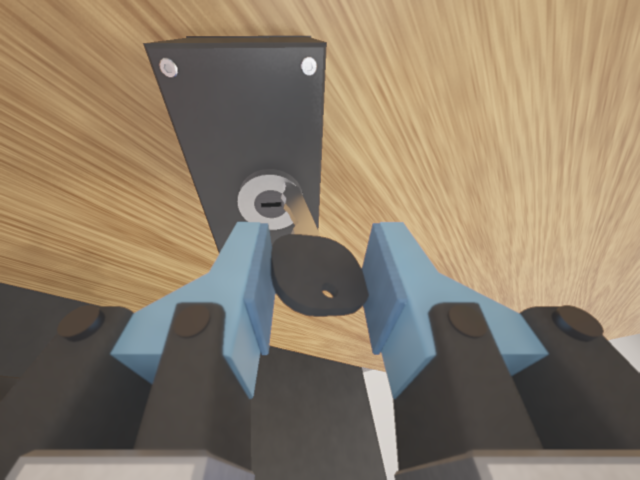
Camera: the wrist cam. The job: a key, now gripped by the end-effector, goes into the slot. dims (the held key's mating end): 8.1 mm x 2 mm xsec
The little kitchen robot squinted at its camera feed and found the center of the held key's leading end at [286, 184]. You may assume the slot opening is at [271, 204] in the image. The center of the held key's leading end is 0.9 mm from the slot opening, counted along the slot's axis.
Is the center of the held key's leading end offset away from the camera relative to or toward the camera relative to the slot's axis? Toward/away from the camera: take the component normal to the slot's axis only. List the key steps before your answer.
Tip at [286, 184], slot at [271, 204]
Gap along the axis ≈ 0.9 mm
Pushed straight in, it lands at [286, 183]
Its miss has a component of 21.6 px toward the camera
Scale that way ≈ 2.16 px/mm
Offset = 21.6 / 2.16 = 10.0 mm
=> Toward
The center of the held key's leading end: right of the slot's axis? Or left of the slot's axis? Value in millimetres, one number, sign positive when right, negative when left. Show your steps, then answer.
Tip at [286, 184], slot at [271, 204]
Gap along the axis ≈ 0.9 mm
Pushed straight in, it lands at [286, 183]
Its miss has a component of 15.8 px right
Scale that way ≈ 2.51 px/mm
Offset = 15.8 / 2.51 = 6.3 mm
=> 6.3
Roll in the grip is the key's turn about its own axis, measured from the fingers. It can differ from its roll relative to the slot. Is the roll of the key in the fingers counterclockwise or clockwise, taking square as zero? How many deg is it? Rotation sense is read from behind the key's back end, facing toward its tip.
Clockwise, 18°
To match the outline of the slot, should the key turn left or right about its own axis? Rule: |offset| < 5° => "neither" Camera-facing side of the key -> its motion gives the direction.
Left
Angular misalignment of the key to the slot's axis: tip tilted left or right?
Left
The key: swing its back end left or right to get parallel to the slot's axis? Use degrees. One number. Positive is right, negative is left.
-8
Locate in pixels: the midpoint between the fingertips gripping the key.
[318, 255]
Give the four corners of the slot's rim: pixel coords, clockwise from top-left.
[260, 202], [281, 201], [281, 206], [261, 207]
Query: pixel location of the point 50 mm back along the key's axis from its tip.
[325, 288]
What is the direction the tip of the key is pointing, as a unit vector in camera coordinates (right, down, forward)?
[-0.24, -0.64, 0.73]
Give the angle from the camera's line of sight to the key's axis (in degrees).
30°
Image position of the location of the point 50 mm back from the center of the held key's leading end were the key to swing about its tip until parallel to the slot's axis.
[294, 294]
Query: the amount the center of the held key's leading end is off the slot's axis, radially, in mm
11.8 mm
